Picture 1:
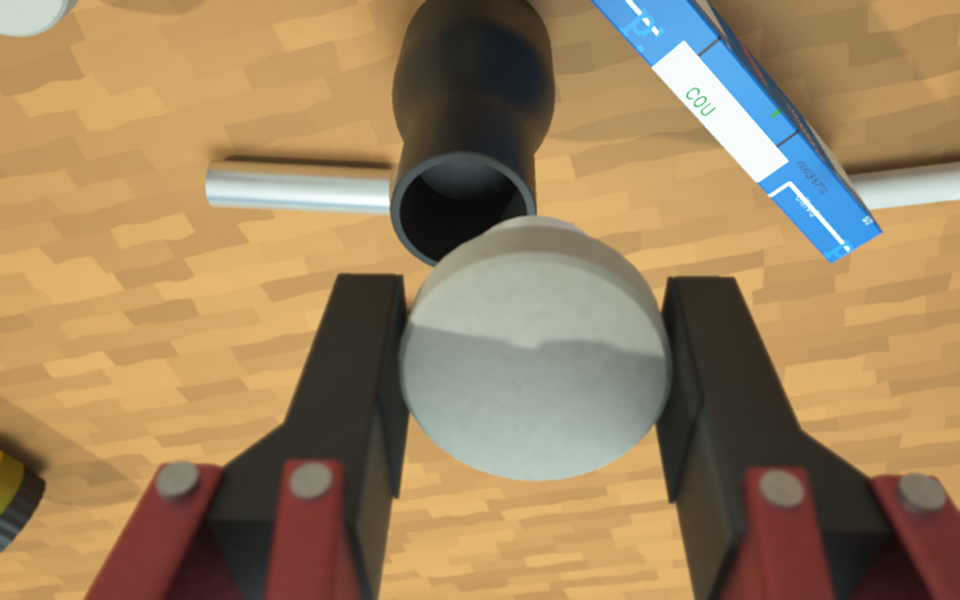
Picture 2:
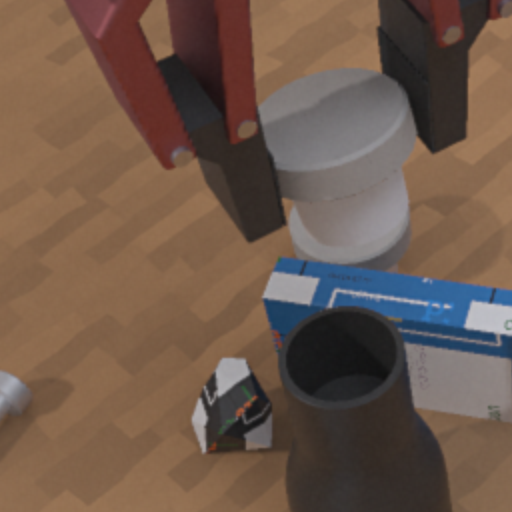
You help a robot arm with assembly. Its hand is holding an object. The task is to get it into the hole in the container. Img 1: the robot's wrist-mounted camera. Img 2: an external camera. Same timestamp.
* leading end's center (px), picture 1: x=534, y=285
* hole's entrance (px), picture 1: x=463, y=217
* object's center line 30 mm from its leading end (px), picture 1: x=533, y=379
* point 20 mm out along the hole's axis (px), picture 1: x=458, y=271
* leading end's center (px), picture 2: x=355, y=211
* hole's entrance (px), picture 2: x=341, y=355
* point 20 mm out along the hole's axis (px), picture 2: x=332, y=308
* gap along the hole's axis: 37.2 mm
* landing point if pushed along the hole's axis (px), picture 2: x=371, y=303
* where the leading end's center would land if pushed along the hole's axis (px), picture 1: x=530, y=177
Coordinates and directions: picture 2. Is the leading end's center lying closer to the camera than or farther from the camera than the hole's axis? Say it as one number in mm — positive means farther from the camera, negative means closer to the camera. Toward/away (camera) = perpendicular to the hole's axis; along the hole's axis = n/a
15.3
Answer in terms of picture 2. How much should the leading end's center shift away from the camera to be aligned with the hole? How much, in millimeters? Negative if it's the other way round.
-15.3
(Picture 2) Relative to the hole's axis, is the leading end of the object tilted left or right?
right
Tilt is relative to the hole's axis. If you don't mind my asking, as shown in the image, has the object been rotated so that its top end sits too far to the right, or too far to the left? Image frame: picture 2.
Its top end sits 6° too far to the left.
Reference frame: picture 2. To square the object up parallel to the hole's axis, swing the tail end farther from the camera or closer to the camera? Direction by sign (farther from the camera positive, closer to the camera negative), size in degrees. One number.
-11
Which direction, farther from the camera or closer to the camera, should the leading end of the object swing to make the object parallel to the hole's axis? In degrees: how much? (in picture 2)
farther, 11°
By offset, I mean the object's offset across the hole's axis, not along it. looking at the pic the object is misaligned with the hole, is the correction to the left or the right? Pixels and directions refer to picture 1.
to the left
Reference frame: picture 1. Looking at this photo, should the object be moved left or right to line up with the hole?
It should be moved left.
